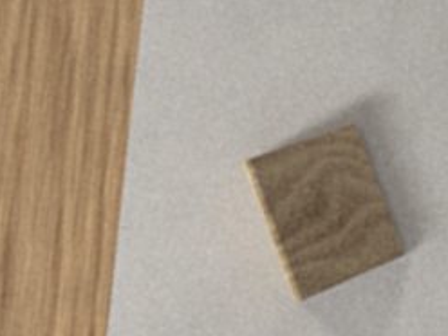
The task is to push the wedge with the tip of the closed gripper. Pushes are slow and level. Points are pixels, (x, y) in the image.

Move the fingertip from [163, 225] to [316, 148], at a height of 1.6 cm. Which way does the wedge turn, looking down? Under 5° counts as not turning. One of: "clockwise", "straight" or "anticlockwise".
clockwise
